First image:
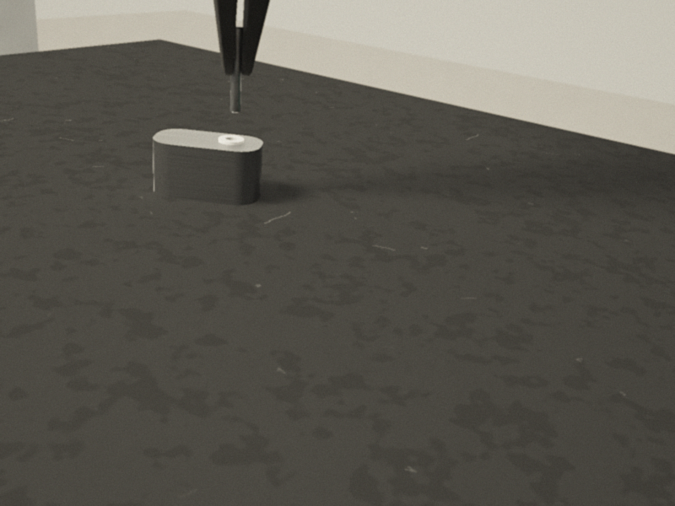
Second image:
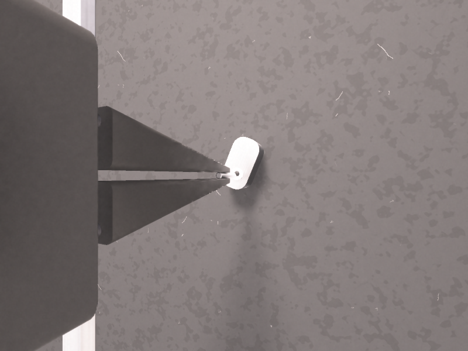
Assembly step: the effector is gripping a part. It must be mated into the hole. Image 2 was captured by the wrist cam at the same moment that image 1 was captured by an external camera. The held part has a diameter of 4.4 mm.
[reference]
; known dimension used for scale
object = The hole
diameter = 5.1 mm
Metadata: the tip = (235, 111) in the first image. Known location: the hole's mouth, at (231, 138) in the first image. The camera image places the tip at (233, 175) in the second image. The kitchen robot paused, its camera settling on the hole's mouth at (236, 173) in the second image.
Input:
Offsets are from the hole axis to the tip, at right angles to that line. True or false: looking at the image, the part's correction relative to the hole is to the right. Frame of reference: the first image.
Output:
False

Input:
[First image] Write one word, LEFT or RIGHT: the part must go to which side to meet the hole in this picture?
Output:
LEFT

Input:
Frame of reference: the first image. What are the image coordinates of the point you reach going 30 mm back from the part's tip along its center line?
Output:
(237, 39)

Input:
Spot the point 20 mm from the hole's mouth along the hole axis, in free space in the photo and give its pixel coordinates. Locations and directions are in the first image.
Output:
(232, 92)

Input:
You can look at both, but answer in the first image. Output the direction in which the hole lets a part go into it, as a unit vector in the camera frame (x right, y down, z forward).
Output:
[-0.09, 0.91, 0.41]

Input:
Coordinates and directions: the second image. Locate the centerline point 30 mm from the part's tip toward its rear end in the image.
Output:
(221, 175)

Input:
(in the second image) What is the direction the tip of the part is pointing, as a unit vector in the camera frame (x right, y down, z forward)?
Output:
[0.29, 0.00, 0.96]

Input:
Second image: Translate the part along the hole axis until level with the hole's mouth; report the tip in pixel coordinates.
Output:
(237, 175)

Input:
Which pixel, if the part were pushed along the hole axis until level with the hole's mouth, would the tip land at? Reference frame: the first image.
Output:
(234, 138)
